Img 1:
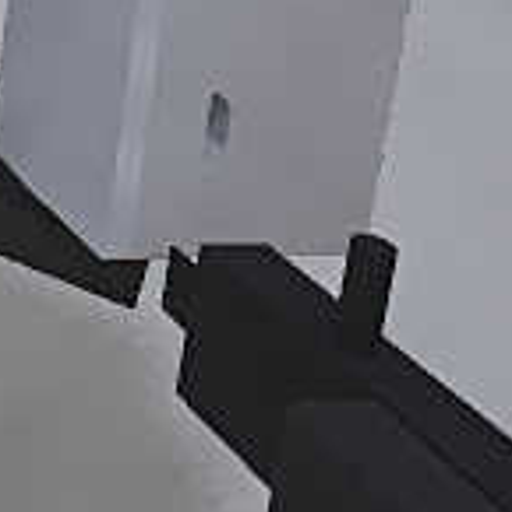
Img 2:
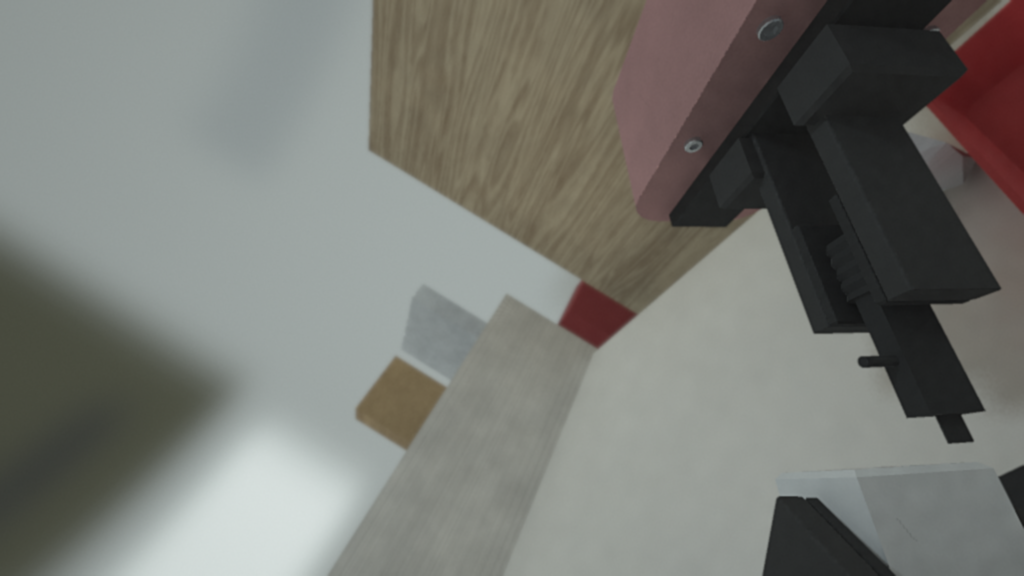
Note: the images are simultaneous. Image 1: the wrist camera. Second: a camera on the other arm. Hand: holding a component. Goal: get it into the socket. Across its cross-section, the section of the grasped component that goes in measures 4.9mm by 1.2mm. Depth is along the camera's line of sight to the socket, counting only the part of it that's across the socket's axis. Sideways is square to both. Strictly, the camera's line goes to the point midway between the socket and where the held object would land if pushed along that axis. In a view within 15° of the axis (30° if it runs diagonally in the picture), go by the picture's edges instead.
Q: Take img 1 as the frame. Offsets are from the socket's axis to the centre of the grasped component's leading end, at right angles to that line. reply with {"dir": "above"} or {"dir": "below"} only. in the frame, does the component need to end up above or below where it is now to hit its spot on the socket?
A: {"dir": "above"}
